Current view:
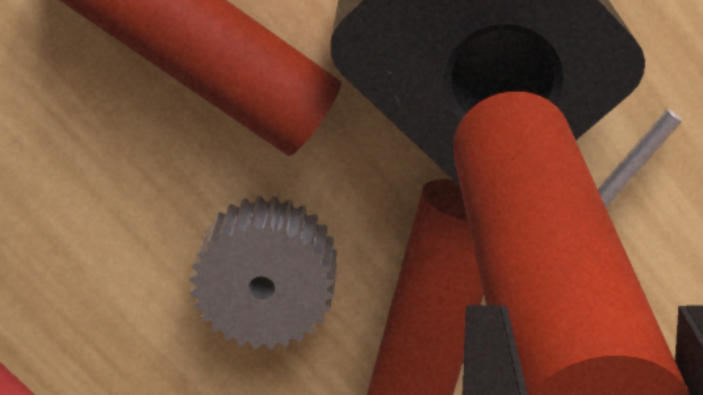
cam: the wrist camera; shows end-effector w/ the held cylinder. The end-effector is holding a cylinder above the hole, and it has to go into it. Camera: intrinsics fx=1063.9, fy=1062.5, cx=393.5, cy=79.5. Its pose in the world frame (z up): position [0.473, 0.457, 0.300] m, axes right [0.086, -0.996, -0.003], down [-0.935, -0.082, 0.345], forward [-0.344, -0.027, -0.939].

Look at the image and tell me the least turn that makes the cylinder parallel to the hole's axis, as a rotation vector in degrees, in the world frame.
[-4, 4, 0]

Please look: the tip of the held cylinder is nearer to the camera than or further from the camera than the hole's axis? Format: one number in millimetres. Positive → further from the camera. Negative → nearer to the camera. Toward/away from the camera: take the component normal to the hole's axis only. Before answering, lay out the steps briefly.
Tip at (512, 145), hole at (503, 81)
Gap along the axis ≈ 39.3 mm
Pushed straight in, it lands at (495, 80)
Its miss has a component of 3.4 px nearer to the camera
Scale that way ≈ 3.86 px/mm
Offset = 3.4 / 3.86 = 0.9 mm
Answer: -0.9

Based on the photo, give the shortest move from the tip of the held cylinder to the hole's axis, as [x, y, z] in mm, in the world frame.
[-0.2, -1.9, 0.0]

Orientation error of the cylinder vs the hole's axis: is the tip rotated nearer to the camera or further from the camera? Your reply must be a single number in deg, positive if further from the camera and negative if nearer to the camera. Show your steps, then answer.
If it were straight, the cylinder would be seen about 24° from end-on
It's seen about 29° from end-on
Its back end leans 29 - 24 = 5° further from the camera, so its tip points nearer to the camera
Answer: -5

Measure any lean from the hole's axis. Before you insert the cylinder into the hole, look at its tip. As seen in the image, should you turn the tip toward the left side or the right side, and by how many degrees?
The right side, 2 degrees

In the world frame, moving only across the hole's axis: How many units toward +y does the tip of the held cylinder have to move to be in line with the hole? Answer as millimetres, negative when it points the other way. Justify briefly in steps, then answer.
Move to the right ≈ 1.7 mm, along [0.35, -0.94, 0.00]
Move further from the camera ≈ 0.9 mm, along [-0.94, -0.35, 0.00]
y: 1.7 × -0.94 + 0.9 × -0.35 = -1.9 mm
Answer: -1.9

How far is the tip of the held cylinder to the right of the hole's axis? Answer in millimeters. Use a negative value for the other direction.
-1.7

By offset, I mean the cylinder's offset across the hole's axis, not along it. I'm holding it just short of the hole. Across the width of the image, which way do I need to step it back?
To the right.

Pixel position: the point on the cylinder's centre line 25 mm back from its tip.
(532, 208)

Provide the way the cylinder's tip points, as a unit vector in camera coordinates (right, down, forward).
[-0.05, -0.41, 0.91]

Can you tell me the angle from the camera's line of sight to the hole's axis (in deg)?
21 degrees

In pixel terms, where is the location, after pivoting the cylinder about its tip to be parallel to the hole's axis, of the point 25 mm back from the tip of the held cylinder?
(525, 199)
